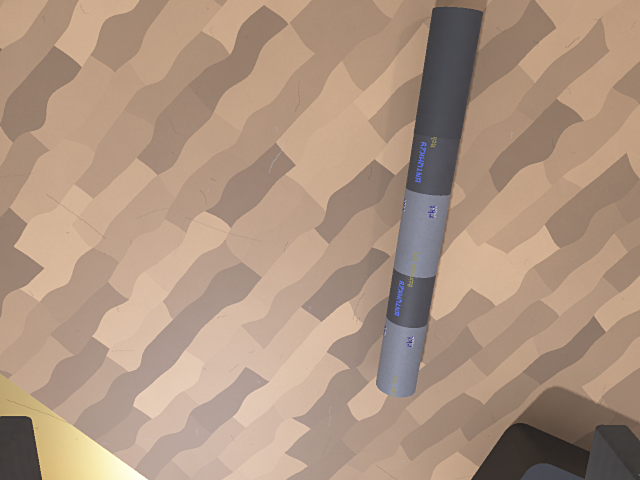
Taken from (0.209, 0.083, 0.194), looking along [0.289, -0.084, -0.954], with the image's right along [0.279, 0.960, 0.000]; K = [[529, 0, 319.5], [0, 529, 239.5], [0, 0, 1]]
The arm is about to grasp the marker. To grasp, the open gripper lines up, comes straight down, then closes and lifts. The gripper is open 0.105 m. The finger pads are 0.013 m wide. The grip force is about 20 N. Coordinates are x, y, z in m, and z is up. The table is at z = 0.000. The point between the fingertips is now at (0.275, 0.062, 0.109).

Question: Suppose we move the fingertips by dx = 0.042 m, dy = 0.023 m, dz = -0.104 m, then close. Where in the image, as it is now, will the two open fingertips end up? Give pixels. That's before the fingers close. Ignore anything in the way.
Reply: (269, 343) and (532, 347)

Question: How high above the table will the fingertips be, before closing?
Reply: 0.005 m

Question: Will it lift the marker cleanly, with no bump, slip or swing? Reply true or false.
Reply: true

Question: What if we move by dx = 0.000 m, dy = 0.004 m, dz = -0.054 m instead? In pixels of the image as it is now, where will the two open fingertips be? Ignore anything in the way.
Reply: (145, 319) and (509, 325)

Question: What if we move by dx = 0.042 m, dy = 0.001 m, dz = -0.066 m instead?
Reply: (197, 416) and (512, 421)

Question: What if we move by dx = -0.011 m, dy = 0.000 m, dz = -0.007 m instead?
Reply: (33, 380) and (562, 388)
